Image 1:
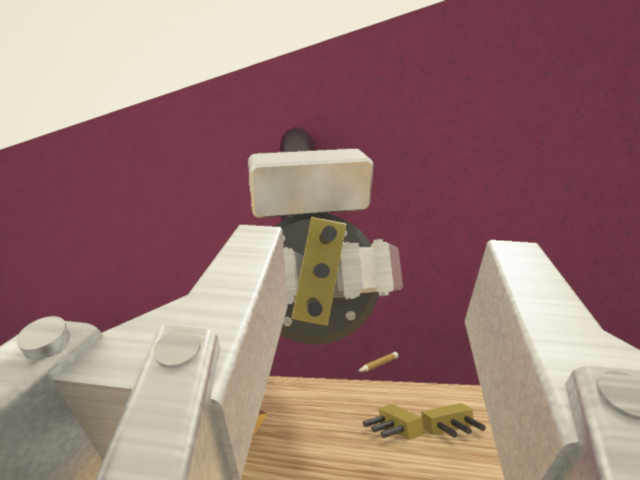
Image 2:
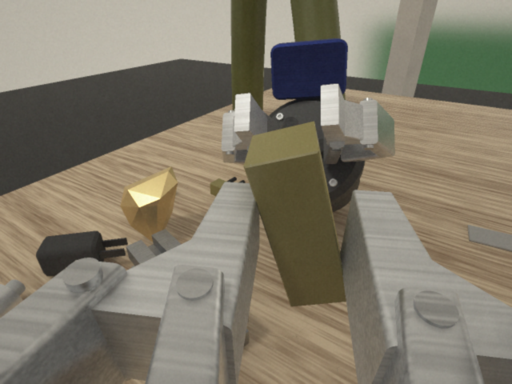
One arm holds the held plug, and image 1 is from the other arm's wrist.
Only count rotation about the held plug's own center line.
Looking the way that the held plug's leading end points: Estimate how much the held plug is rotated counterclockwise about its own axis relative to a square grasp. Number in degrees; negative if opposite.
16

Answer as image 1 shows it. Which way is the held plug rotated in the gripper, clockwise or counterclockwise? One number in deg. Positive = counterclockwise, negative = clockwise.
-16

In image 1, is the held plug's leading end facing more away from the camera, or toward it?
Toward
